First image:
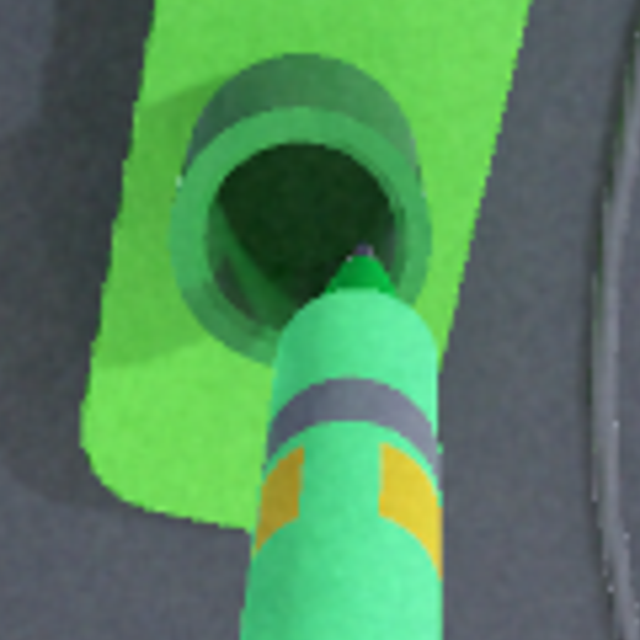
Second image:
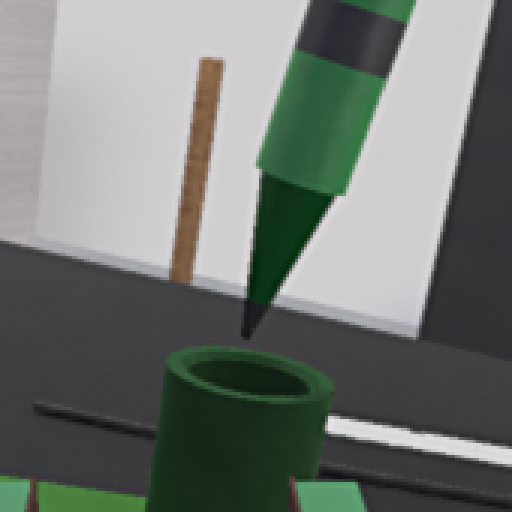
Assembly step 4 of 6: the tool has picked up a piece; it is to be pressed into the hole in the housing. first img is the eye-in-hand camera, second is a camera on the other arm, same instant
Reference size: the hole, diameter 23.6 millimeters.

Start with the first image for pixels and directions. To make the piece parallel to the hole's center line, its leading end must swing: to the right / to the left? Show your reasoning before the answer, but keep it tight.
Leading end at [363, 250]
50 mm back along its center line: [352, 444]
If it were straight, that would be at [372, 372]
The difference has a component of 19.5 px to the left
At about 9.92 px/mm, that's 19.5 / 9.92 = 2.0 mm
Its back end leans asin(2.0 / 50) = 2° that way, so its leading end points to the right
=> Left

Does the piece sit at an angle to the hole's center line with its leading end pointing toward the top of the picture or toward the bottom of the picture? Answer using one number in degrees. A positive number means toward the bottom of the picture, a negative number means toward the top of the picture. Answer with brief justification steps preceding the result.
Leading end at [363, 250]
50 mm back along its center line: [352, 444]
If it were straight, that would be at [372, 372]
The difference has a component of 74.2 px toward the bottom of the picture
At about 9.56 px/mm, that's 74.2 / 9.56 = 7.8 mm
Its back end leans asin(7.8 / 50) = 9° that way, so its leading end points toward the top of the picture
=> -9

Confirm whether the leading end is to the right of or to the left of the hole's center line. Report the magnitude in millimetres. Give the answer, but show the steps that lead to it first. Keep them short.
Leading end at [363, 250], hole at [300, 242]
Gap along the axis ≈ 4.6 mm
Pushed straight in, it lands at [362, 241]
Its miss has a component of 62.7 px to the right
Scale that way ≈ 8.2 px/mm
Offset = 62.7 / 8.2 = 7.6 mm
=> Right, 7.6 mm

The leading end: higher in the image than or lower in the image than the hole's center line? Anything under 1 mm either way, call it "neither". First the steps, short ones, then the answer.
Leading end at [363, 250], hole at [300, 242]
Gap along the axis ≈ 4.6 mm
Pushed straight in, it lands at [362, 241]
Its miss has a component of 1.1 px toward the top of the picture
Scale that way ≈ 8.18 px/mm
Offset = 1.1 / 8.18 = 0.1 mm
=> neither

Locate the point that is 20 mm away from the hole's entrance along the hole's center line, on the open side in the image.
[298, 284]

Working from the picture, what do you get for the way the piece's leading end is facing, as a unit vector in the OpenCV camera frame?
[0.04, -0.58, 0.82]

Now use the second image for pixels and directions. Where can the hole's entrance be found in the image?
[250, 372]

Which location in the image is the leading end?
[244, 338]

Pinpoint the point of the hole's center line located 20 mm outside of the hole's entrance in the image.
[268, 268]

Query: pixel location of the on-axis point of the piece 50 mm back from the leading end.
[335, 78]

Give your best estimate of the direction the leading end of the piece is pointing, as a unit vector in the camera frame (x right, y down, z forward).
[-0.30, 0.88, 0.36]

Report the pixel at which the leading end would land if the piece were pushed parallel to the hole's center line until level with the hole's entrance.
[241, 360]
